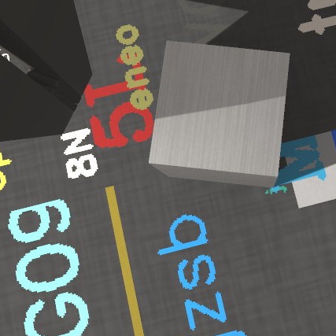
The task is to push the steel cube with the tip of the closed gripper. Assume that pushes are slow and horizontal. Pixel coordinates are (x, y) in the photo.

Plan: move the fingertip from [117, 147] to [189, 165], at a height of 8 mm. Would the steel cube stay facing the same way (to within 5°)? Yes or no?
No
